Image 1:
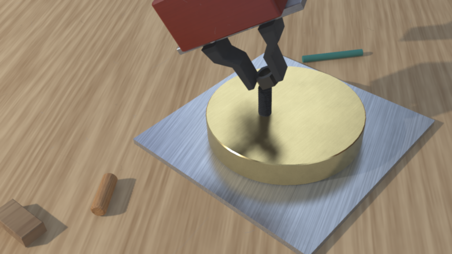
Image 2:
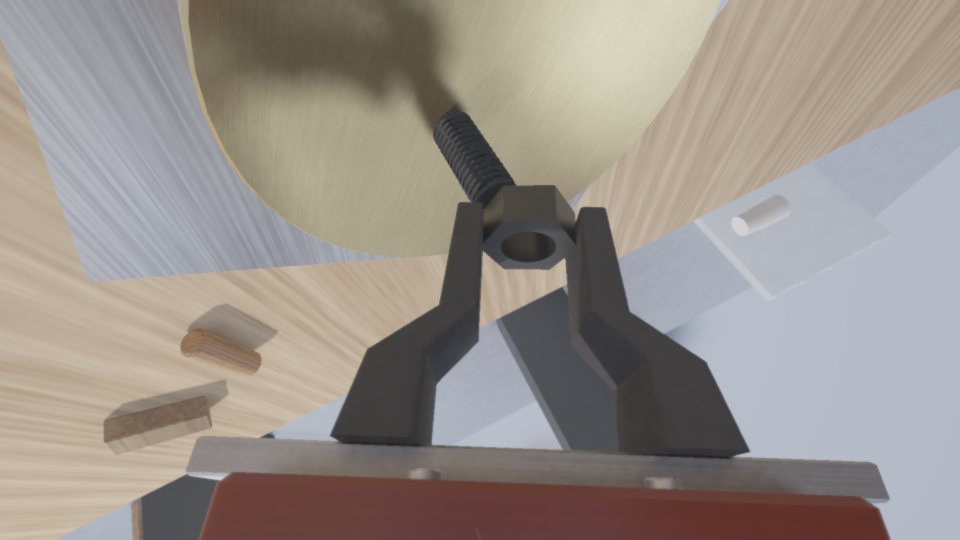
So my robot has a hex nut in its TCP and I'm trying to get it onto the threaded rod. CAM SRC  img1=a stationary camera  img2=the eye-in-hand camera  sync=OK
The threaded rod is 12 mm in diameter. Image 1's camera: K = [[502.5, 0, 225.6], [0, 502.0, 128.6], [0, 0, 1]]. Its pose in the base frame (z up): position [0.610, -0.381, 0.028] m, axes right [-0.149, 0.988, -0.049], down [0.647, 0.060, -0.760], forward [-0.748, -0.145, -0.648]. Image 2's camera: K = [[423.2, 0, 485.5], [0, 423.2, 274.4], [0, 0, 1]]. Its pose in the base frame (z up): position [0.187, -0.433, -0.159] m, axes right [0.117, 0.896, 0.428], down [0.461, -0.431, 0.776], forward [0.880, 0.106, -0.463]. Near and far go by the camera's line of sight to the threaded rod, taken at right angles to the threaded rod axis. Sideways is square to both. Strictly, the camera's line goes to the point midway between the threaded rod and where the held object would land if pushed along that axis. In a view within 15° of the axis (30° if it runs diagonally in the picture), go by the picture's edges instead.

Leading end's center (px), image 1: [270, 81]
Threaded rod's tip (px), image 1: [265, 87]
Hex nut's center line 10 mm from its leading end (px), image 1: [265, 72]
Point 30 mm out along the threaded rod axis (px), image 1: [265, 56]
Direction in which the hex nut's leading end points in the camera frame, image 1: [0.49, 0.73, 0.48]
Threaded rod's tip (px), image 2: [497, 199]
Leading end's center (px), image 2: [527, 211]
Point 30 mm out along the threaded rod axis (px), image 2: [560, 299]
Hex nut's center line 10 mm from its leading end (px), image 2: [528, 247]
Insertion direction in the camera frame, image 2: [-0.43, -0.78, 0.46]
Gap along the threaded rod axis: 6 mm
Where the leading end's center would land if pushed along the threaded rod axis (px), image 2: [515, 193]
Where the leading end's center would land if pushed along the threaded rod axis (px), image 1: [270, 87]
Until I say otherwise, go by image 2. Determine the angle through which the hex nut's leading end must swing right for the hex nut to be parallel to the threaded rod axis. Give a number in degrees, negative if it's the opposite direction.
-25
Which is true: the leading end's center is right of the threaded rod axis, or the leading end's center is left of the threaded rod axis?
Right
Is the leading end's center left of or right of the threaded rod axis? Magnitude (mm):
Right, 4 mm
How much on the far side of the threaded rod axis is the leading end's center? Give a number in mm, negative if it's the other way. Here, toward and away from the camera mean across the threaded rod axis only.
+2
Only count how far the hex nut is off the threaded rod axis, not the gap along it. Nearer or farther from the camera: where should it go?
nearer
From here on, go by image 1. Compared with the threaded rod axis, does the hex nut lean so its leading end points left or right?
Right
